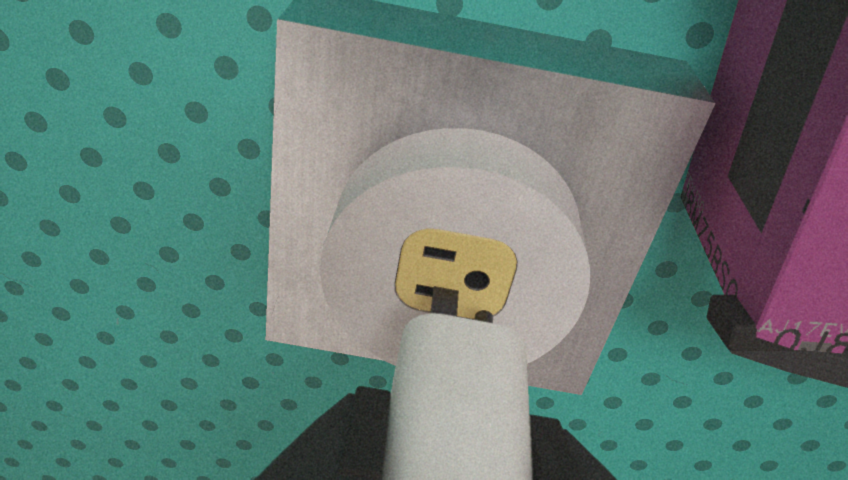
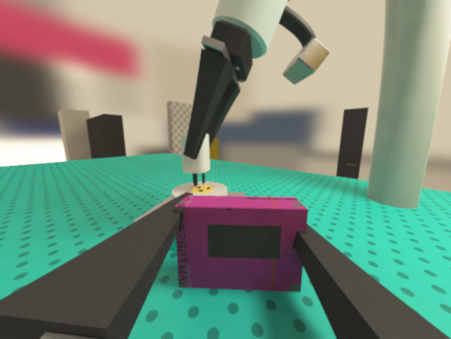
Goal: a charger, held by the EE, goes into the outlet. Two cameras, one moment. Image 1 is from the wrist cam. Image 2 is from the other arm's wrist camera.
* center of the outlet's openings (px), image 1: (454, 276)
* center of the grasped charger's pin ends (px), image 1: (461, 311)
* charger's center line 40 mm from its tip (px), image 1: (452, 444)
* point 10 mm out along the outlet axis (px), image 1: (453, 302)
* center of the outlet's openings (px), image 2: (202, 189)
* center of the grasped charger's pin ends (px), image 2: (197, 184)
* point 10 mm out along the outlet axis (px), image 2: (202, 181)
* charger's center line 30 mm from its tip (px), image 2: (196, 160)
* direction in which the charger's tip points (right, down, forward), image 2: [0.02, 0.99, 0.15]
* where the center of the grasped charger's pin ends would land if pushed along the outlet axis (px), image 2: (197, 189)
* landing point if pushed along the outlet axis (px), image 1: (462, 293)

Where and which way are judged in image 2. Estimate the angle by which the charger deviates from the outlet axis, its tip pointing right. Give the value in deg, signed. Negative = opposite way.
1

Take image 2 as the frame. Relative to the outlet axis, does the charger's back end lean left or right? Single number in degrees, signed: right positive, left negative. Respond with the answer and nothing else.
-1

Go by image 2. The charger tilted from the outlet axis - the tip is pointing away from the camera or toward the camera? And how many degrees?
toward, 1°

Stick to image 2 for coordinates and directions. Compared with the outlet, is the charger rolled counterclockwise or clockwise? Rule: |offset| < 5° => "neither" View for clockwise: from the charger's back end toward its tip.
neither

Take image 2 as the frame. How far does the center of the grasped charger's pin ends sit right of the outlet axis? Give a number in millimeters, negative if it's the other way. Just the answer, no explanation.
-6

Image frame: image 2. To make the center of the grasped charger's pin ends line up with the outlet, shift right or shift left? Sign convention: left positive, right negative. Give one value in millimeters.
-6

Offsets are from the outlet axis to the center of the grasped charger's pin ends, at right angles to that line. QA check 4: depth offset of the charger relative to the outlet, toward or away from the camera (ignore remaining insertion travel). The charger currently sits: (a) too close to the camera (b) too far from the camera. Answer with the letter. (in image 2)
a

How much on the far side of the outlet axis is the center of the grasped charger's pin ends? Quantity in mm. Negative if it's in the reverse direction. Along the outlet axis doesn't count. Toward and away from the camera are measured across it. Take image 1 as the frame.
5

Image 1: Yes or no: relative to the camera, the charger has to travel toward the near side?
Yes
